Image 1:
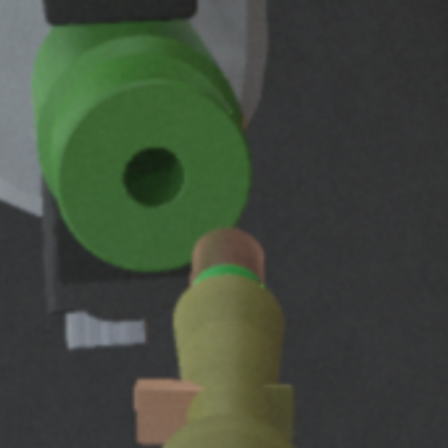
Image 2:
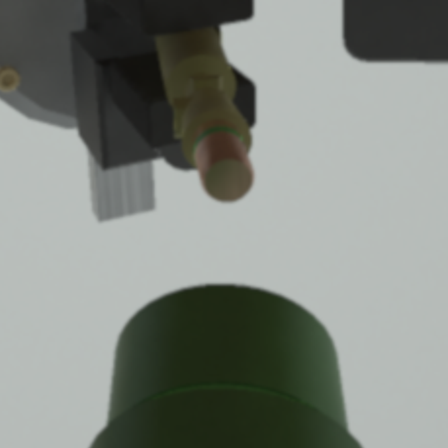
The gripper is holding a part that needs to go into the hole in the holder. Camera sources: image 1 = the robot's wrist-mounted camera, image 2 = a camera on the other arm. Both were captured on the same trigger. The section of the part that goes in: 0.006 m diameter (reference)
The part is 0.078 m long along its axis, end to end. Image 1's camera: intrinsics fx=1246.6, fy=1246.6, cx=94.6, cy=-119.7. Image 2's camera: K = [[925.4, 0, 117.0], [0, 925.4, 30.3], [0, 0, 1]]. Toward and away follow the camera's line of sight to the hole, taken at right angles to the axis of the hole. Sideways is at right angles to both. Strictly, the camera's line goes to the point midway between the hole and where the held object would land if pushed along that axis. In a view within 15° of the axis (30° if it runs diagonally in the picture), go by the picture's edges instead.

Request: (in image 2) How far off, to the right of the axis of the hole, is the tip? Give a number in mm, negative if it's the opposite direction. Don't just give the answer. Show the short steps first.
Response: Tip at [228, 181], hole at [224, 361]
Gap along the axis ≈ 21.4 mm
Pushed straight in, it lands at [232, 333]
Its miss has a component of 8.2 px right
Scale that way ≈ 11.1 px/mm
Offset = 8.2 / 11.1 = 0.7 mm
Final answer: 0.7
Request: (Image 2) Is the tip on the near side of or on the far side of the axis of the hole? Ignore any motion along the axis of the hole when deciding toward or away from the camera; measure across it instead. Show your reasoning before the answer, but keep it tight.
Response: Image 2: tip at [228, 181], hole at [224, 361]
Image 1: tip at [228, 256], hole at [154, 177]
Let g be the gap along the axis, d the offset away from image 2's camera, and s the offset to the right in image 2
s ≈ 0.7 mm
In image 2 it looks 18.6 mm out along the axis: 0.76 g - 0.65 d = 18.6
In image 1 it looks 3.7 mm across the axis (right is positive): -0.96 d + 0.29 s = 3.7
Solving: g = 21.4 mm, d = -3.6 mm
Final answer: near side
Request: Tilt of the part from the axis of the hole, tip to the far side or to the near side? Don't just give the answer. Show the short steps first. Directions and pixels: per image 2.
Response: Tip at [228, 181]
30 mm back along its center line: [198, 77]
If it were straight, that would be at [224, 42]
The difference has a component of 32.0 px to the far side
At about 6.14 px/mm, that's 32.0 / 6.14 = 5.2 mm
Its rear end leans asin(5.2 / 30) = 10° that way, so its tip points to the near side
Final answer: near side
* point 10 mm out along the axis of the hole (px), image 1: [167, 215]
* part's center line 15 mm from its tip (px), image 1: [229, 366]
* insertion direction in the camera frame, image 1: [-0.07, -0.12, 0.99]
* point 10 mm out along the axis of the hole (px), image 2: [223, 281]
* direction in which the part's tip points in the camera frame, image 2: [0.03, 0.33, -0.94]
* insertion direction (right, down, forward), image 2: [-0.09, 0.50, -0.86]
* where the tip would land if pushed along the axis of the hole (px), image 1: [190, 168]
